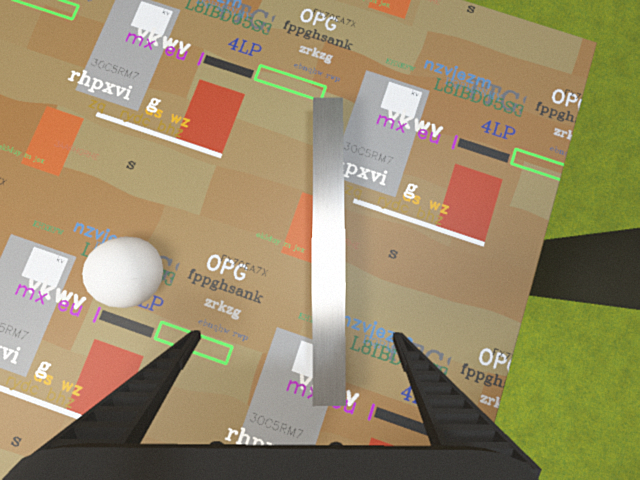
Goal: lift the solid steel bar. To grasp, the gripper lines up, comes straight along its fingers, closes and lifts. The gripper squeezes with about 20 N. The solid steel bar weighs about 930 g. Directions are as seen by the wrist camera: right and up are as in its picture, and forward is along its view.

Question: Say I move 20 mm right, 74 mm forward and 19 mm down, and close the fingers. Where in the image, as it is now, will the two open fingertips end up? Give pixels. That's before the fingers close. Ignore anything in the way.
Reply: (262, 328) and (394, 329)

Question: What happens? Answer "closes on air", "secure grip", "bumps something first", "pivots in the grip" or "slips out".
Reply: pivots in the grip

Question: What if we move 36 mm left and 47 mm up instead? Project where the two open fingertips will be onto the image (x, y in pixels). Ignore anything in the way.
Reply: (137, 249) and (328, 252)

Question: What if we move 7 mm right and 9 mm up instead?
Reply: (214, 317) and (405, 319)

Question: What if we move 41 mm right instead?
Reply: (274, 334) and (465, 335)
